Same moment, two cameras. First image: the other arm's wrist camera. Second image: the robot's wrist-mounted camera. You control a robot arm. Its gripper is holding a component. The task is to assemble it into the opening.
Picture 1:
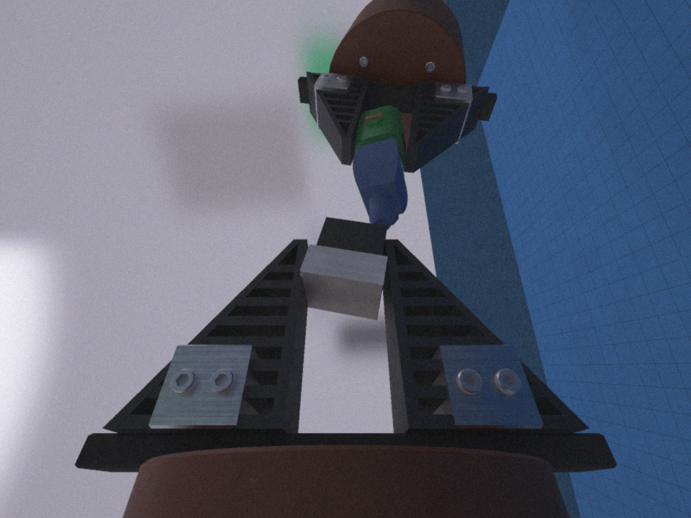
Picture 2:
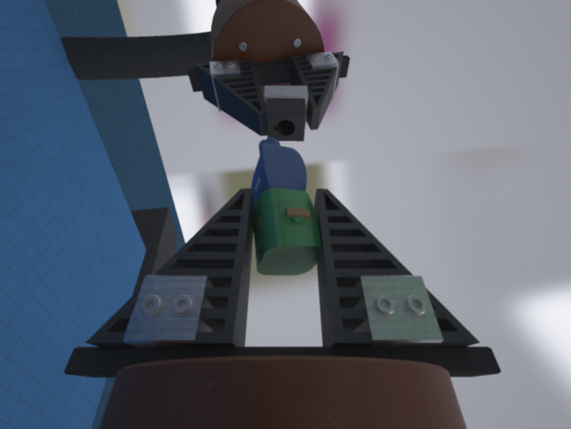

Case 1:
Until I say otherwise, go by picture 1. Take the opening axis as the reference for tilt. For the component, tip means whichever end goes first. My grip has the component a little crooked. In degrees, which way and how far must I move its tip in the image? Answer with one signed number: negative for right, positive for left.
8°
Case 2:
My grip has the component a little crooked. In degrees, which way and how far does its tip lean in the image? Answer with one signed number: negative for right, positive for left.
-8°
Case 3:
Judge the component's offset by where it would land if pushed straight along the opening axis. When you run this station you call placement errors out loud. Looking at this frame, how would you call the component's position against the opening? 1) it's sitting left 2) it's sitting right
2
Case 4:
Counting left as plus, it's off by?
-7.9 mm
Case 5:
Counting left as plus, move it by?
7.9 mm
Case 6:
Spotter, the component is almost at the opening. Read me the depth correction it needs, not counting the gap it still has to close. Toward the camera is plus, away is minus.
+0.9 mm
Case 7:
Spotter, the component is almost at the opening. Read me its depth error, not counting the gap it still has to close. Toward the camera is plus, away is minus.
-0.9 mm
